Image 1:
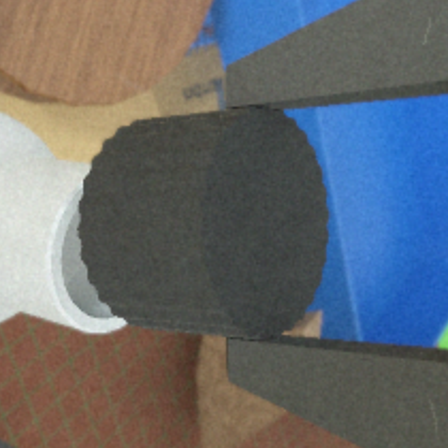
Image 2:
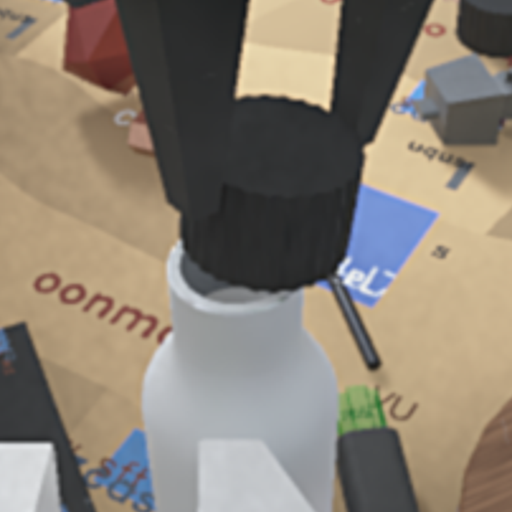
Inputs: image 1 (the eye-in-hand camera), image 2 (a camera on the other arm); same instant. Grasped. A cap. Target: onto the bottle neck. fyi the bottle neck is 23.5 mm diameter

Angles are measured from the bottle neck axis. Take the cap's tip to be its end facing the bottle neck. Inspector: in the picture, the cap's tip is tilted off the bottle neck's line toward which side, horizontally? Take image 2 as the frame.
Left

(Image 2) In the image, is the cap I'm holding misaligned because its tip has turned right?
No

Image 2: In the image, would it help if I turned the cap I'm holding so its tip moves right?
Yes

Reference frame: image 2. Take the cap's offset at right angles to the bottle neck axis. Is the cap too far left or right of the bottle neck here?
right

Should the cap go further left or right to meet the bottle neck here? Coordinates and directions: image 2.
left

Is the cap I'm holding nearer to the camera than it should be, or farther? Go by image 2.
It's farther than it should be.

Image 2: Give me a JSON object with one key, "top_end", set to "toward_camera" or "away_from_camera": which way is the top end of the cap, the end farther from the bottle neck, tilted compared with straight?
{"top_end": "away_from_camera"}

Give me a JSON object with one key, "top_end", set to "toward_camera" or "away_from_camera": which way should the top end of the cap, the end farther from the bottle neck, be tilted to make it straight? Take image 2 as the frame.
{"top_end": "toward_camera"}
